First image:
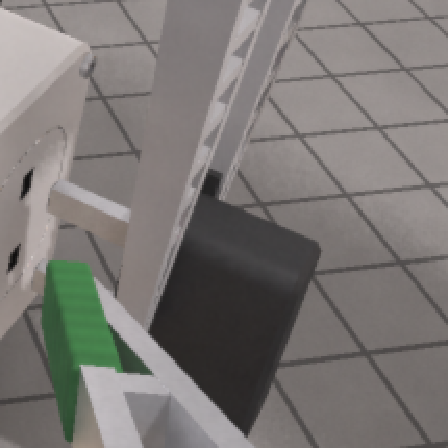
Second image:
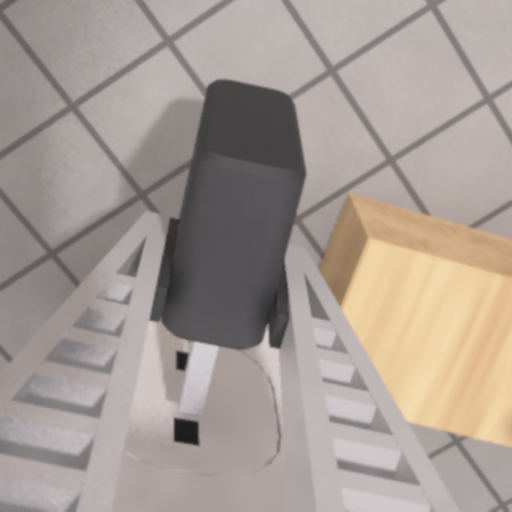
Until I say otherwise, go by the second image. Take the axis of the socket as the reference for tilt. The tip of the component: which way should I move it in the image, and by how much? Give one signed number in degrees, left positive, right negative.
2°
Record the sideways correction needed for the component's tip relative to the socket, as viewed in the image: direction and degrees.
Left, 2°
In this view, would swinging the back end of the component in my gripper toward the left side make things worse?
Yes
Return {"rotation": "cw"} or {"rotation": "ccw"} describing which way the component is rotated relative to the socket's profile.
{"rotation": "cw"}
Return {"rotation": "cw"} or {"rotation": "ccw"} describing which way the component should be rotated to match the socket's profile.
{"rotation": "ccw"}
